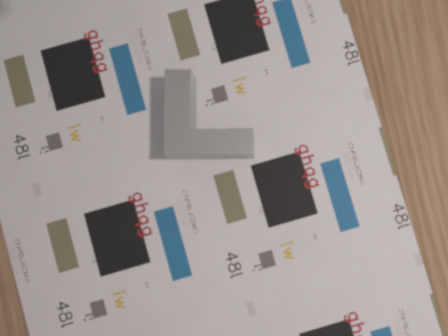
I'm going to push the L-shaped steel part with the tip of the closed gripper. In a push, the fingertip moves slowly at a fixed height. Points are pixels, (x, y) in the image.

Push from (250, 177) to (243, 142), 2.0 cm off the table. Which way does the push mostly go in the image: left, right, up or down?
up

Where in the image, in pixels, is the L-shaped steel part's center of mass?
(198, 127)

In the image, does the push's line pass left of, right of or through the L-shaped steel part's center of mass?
Right of it

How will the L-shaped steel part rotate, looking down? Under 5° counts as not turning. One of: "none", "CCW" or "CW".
CCW
